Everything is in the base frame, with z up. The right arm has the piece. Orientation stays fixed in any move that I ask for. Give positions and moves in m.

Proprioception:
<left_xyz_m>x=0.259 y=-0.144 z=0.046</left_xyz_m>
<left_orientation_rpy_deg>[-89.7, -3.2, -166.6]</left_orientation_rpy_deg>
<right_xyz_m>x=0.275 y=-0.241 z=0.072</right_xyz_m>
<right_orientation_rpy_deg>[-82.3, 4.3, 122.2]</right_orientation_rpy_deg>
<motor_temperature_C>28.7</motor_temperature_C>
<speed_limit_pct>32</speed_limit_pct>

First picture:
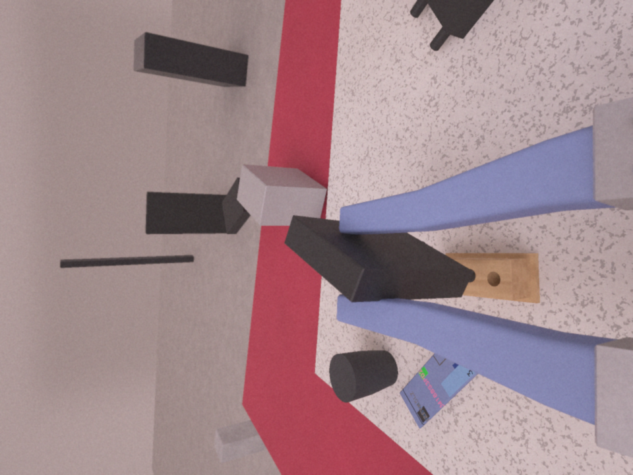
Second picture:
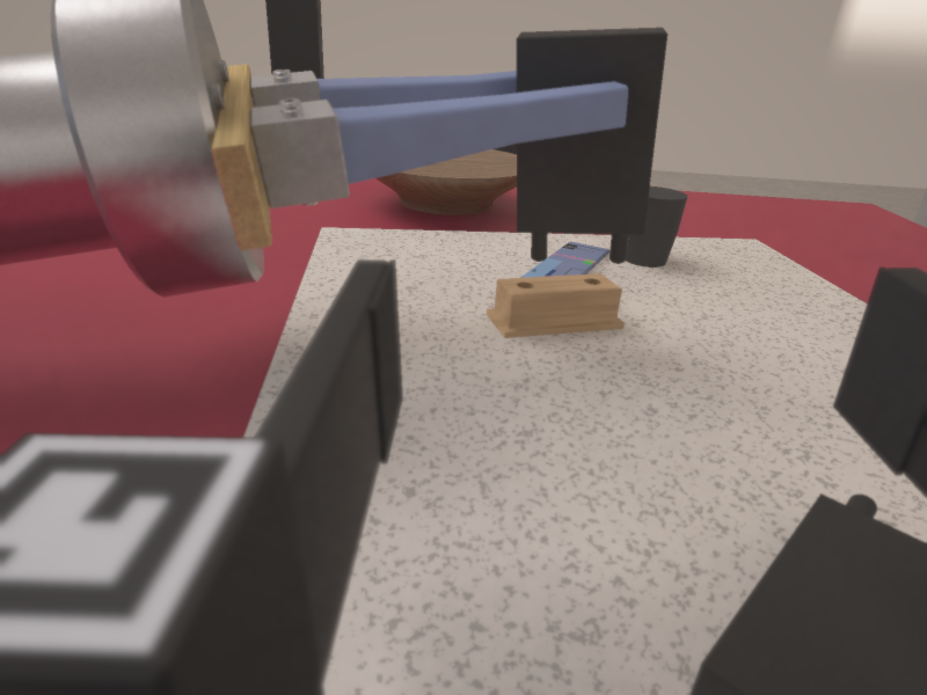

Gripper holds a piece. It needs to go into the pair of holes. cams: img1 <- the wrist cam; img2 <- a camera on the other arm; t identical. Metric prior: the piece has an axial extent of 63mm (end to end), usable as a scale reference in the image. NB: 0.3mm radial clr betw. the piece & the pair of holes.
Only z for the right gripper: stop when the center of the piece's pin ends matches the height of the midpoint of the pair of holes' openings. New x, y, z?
x=0.275 y=-0.241 z=0.062
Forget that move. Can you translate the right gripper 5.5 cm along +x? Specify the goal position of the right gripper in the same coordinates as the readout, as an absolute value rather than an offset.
x=0.330 y=-0.241 z=0.072
